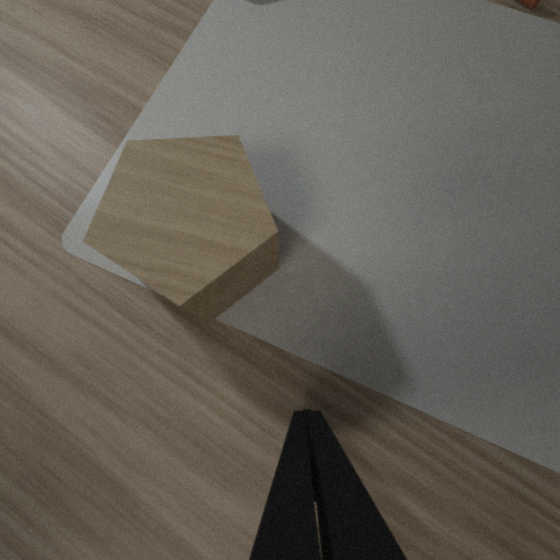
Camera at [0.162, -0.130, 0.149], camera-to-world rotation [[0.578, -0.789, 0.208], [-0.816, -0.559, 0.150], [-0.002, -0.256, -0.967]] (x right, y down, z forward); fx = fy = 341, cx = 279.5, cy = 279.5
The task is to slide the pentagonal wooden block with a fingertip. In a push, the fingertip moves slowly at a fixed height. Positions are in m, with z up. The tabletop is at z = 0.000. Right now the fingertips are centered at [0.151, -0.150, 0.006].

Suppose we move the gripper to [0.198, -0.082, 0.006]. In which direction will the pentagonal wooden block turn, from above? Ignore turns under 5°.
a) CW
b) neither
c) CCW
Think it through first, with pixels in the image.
The push goes from [306, 424] to [237, 238].
In the image, it goes mostly up.
The center of mass is at [196, 232]. Projected to the push's height, it's at [205, 246].
The push's line passes right of the center of mass.
Pushing up, right of the center of mass, turns it counterclockwise.
Answer: c
